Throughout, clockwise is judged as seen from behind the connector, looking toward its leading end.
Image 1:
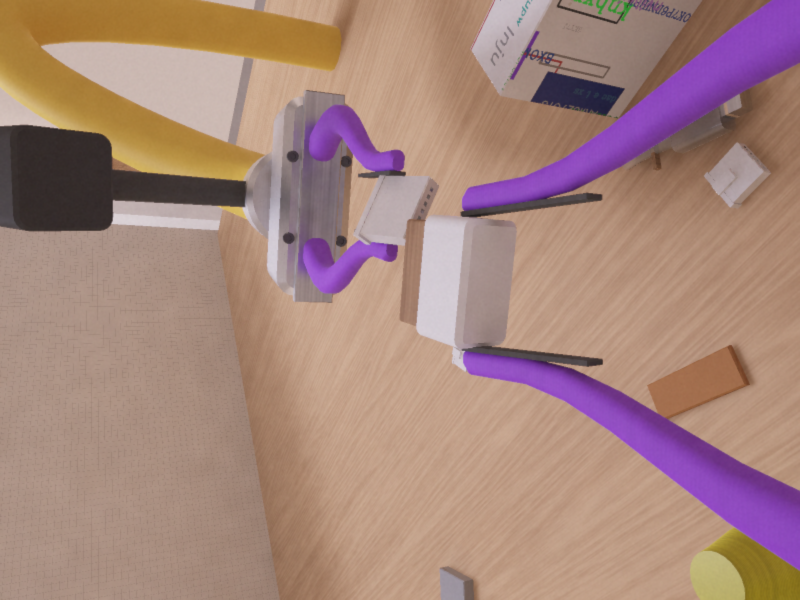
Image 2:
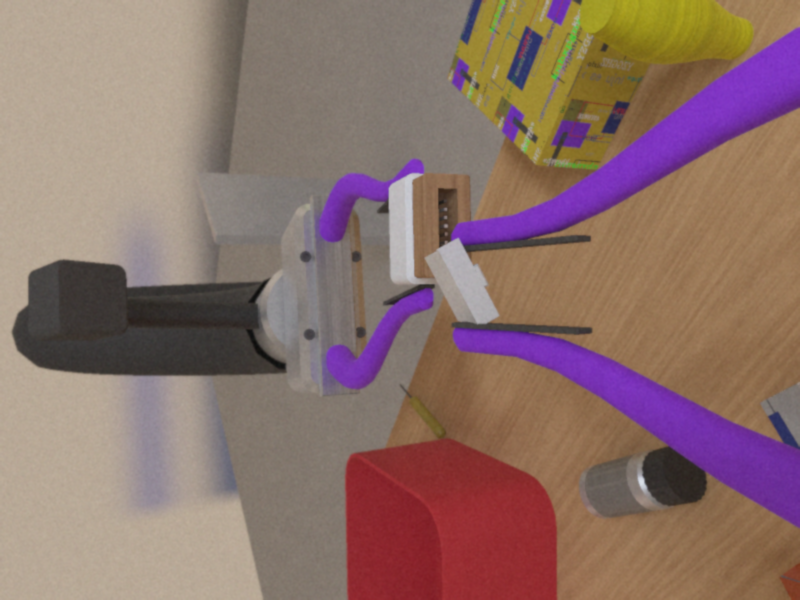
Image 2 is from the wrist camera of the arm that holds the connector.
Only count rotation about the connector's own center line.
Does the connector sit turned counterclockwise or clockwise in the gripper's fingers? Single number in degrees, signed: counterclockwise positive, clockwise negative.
27
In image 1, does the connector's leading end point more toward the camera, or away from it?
Toward
